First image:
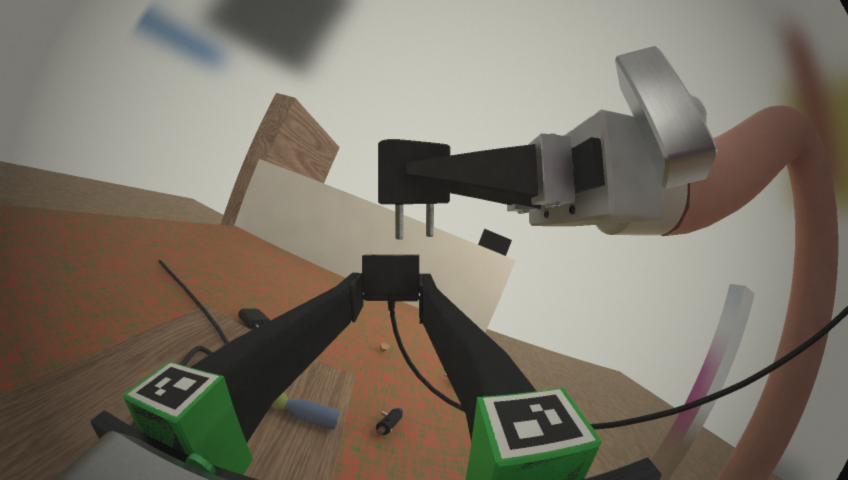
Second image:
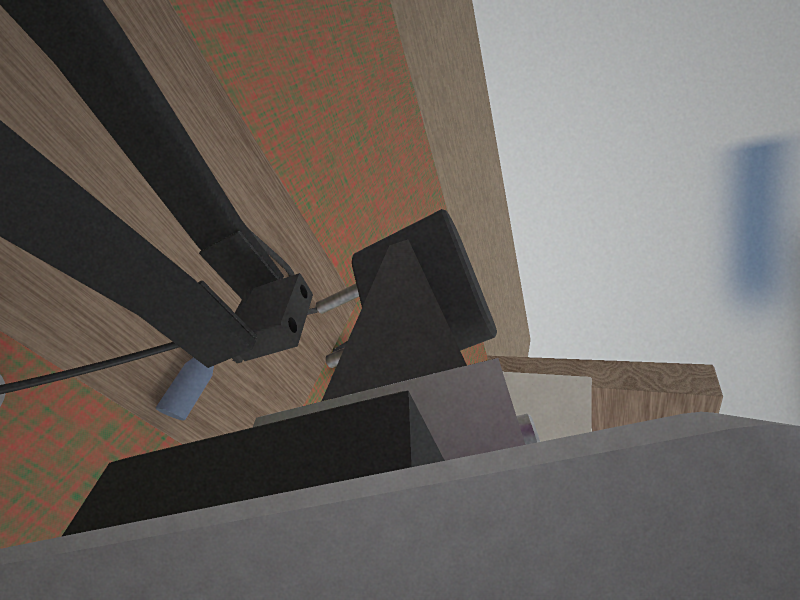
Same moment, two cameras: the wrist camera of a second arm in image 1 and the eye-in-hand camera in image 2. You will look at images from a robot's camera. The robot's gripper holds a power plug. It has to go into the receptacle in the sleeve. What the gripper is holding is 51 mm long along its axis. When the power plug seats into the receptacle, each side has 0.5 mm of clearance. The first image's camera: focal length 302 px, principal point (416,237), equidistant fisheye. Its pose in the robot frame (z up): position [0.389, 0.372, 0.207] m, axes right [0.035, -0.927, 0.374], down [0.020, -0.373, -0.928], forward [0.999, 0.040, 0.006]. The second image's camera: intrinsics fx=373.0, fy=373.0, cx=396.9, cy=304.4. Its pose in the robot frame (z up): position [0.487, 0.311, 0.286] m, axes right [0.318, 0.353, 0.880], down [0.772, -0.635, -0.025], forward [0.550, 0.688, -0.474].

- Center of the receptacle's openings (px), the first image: (391,255)
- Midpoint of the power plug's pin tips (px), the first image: (414,237)
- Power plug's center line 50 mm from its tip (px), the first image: (415,144)
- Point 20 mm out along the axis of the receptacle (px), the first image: (391,217)
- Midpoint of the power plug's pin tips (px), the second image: (323,334)
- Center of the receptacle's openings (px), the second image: (298,307)
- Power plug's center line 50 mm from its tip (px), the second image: (467,270)
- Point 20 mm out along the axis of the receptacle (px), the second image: (351,291)
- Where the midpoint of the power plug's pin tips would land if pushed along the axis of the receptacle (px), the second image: (298,341)
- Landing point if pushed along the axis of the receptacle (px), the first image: (414,254)
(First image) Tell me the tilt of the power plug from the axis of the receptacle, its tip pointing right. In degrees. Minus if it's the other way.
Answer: 0
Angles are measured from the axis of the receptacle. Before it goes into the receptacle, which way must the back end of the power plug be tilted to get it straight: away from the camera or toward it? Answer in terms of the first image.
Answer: The back end must be tilted 9° away from the camera.
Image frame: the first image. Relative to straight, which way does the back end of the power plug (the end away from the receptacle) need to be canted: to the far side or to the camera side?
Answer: Far side
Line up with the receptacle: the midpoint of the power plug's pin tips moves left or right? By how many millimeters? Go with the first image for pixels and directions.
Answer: Left, 13 mm
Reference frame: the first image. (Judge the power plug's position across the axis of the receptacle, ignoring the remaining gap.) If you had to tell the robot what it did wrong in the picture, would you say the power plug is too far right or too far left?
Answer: I'd say it's too far right.
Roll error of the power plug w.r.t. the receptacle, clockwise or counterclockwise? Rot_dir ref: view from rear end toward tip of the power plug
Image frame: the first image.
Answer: Counterclockwise
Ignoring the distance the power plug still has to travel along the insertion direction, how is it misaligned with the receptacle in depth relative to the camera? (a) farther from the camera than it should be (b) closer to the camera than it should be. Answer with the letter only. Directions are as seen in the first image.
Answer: a
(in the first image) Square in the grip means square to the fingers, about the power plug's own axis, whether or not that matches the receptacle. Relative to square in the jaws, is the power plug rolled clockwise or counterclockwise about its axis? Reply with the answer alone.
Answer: Counterclockwise
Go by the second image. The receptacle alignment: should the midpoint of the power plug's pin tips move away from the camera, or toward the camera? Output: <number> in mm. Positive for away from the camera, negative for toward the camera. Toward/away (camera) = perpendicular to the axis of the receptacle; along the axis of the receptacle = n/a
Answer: +8
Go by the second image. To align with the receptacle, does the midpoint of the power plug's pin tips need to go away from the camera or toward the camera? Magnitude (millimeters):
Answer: Away, 8 mm
